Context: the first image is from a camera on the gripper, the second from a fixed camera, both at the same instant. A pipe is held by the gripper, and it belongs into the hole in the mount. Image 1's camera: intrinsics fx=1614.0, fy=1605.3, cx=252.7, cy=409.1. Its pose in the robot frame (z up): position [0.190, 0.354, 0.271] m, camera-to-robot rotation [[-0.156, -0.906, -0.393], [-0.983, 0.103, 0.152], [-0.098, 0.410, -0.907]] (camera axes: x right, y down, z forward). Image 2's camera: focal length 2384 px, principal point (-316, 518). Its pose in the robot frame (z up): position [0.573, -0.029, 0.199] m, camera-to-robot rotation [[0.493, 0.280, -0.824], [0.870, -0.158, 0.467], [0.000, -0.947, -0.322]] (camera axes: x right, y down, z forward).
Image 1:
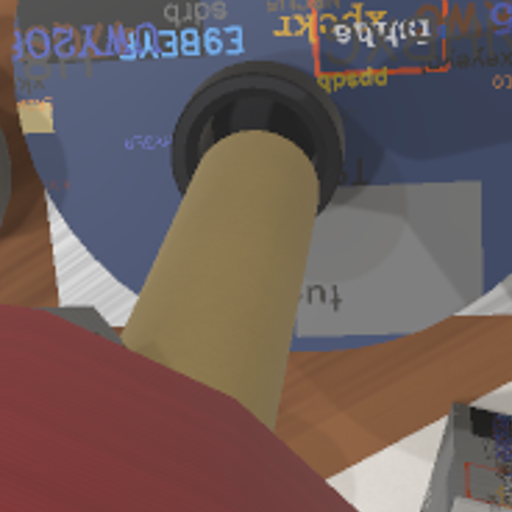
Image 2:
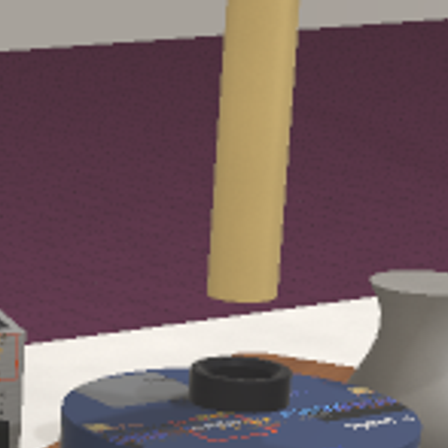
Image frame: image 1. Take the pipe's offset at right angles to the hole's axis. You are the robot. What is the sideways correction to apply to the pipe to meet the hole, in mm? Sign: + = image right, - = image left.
-1.6 mm
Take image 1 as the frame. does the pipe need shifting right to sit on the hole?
no
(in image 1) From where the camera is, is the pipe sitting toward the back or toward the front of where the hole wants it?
front
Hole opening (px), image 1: (255, 158)
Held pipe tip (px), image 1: (256, 192)
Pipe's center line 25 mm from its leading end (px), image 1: (237, 251)
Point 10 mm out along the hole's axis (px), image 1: (248, 177)
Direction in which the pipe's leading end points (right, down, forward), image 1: [0.09, -0.41, 0.91]
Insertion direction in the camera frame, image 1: [0.10, -0.41, 0.91]
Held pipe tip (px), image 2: (241, 294)
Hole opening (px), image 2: (240, 368)
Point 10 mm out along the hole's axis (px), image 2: (243, 330)
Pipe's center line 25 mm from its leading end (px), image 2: (248, 197)
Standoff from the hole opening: 19.8 mm
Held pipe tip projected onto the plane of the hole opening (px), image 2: (236, 369)
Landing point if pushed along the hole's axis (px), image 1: (268, 154)
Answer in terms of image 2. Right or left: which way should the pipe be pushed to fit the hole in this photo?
It should be pushed to the right.
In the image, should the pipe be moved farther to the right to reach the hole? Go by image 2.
Yes
